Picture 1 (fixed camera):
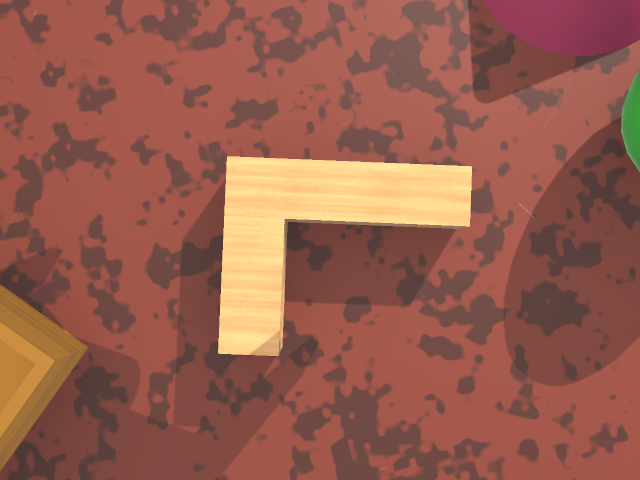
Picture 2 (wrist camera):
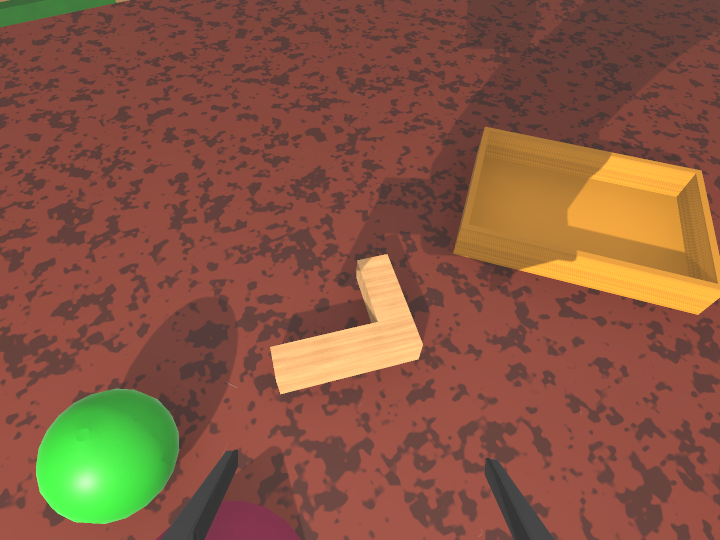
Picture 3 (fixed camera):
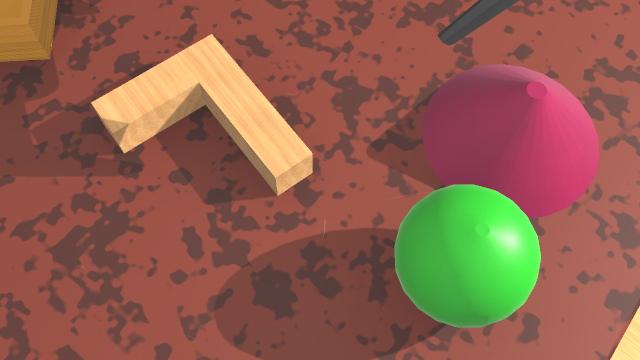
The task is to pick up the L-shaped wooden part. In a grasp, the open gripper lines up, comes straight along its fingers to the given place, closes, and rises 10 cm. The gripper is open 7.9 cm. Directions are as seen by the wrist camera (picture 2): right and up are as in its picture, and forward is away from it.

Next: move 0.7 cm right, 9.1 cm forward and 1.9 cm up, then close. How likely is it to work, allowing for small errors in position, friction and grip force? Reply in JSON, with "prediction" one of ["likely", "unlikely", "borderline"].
{"prediction": "unlikely"}

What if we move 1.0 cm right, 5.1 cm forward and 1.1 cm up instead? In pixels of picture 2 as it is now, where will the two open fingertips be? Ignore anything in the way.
[292, 383] and [474, 389]

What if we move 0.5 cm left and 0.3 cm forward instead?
[226, 453] and [467, 461]

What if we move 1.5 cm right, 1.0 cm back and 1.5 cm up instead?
[280, 419] and [544, 428]

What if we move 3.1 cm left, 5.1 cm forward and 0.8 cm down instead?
[199, 427] and [381, 433]

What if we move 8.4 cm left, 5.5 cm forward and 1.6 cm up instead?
[82, 369] and [260, 375]

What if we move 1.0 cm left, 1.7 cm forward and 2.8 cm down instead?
[224, 515] and [444, 522]

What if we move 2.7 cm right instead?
[322, 457] and [569, 465]
